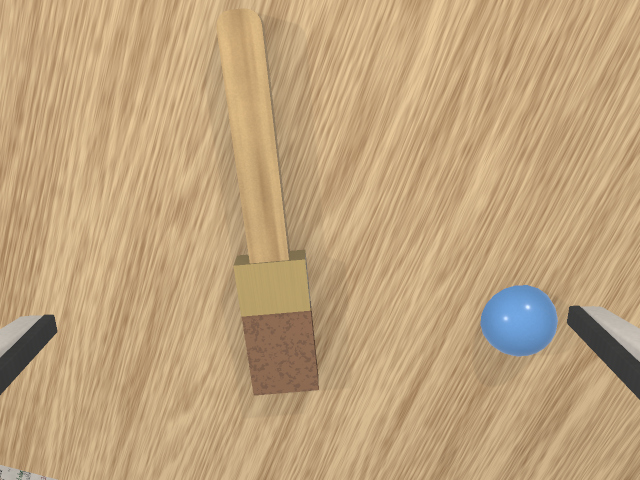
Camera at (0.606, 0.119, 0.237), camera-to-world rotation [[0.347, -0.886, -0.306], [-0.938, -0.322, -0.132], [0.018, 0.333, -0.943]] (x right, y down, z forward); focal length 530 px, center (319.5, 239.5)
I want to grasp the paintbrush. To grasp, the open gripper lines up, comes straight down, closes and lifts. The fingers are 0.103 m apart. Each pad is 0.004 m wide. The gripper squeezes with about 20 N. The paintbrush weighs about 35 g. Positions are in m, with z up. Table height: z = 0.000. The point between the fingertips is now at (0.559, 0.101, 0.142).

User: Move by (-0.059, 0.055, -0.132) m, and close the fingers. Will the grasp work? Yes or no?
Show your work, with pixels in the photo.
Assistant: Open fingertips: (40, 255) and (266, 251)
Their height above the table: 0.009 m
Way in: a finger hits the paintbrush at (270, 256).
Answer: No
